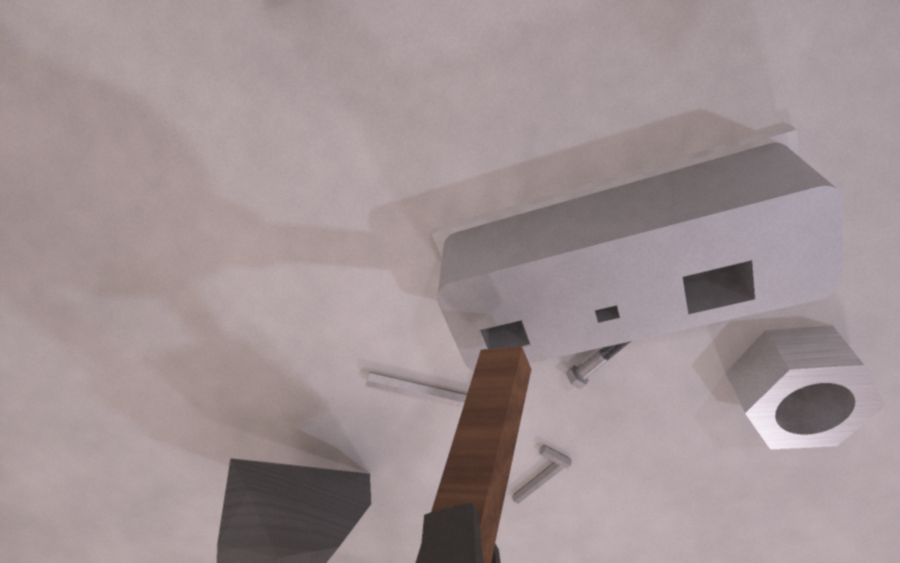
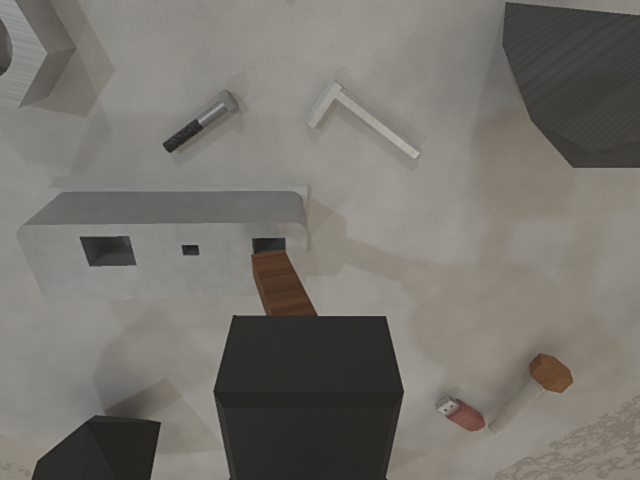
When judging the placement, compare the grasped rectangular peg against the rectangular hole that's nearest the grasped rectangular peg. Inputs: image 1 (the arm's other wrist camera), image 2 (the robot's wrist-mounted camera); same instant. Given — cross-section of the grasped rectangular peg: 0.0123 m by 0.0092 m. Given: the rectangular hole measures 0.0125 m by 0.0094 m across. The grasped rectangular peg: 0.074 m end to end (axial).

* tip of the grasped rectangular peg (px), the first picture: (506, 359)
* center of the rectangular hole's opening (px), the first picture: (505, 337)
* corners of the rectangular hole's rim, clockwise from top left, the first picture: (479, 330), (521, 320), (530, 345), (489, 354)
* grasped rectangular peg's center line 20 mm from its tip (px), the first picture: (491, 417)
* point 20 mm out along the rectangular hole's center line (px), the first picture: (506, 386)
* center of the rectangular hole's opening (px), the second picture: (269, 248)
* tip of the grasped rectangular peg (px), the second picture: (268, 262)
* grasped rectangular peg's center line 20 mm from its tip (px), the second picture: (281, 293)
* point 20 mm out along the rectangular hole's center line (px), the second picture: (268, 279)
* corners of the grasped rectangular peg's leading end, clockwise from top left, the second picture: (251, 254), (284, 249), (285, 270), (252, 275)
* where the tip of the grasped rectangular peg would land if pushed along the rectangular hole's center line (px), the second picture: (269, 248)
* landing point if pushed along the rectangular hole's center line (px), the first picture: (505, 337)
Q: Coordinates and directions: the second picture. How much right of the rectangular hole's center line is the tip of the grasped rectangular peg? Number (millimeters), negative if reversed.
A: -0.1
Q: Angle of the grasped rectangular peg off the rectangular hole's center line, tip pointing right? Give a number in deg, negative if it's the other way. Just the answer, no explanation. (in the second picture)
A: -13
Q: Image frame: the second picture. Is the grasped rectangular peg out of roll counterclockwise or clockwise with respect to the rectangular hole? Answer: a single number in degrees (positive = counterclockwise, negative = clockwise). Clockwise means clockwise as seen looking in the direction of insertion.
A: 1
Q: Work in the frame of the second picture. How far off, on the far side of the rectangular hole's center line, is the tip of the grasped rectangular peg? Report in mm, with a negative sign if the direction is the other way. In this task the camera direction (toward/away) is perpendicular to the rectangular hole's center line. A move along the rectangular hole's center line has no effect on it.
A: 0.0
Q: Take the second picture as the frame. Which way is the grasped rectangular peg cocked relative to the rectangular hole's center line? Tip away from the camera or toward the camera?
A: away
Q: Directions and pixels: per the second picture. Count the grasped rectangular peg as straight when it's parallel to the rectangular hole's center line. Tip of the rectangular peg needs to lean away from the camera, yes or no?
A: No
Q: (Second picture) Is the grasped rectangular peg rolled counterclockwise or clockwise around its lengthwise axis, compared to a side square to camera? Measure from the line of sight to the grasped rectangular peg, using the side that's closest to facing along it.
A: clockwise
